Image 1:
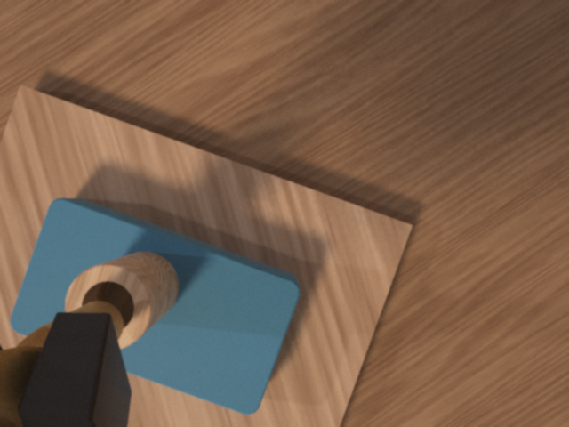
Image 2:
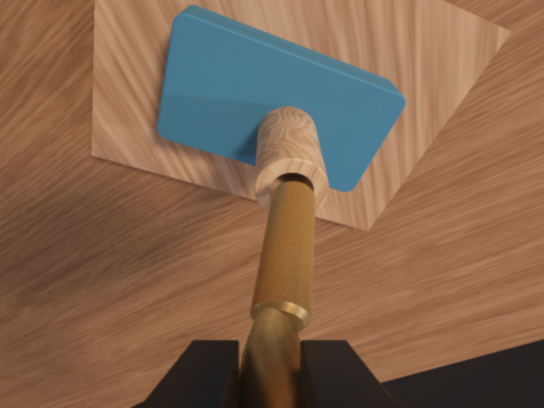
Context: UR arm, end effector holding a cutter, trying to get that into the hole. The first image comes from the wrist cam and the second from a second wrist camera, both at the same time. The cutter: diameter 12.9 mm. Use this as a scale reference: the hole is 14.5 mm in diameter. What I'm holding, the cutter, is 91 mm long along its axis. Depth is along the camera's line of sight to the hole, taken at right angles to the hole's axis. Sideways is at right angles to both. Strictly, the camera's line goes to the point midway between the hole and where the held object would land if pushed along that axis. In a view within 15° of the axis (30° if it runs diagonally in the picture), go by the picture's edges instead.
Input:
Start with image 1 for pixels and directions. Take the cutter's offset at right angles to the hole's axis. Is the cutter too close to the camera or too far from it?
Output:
Too far
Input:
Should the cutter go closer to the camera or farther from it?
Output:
Closer
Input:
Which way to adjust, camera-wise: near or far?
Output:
Near.
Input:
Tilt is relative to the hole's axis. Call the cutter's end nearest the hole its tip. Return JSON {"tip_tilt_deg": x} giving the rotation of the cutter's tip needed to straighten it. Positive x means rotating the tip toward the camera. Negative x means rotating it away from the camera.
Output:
{"tip_tilt_deg": 8}
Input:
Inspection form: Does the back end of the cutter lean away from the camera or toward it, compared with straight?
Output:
The back end leans 8° toward the camera.
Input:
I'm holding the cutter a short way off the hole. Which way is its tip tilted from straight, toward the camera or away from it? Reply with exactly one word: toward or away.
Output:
away
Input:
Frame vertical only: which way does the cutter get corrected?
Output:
Toward the top
